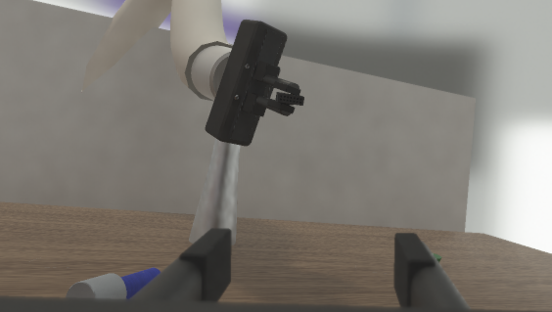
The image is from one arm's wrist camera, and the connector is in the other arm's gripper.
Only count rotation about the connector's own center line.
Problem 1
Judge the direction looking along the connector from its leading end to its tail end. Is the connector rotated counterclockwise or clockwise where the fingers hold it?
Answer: Counterclockwise
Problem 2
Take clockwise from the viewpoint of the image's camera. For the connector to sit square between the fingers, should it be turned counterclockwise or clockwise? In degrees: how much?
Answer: 10.5 degrees clockwise
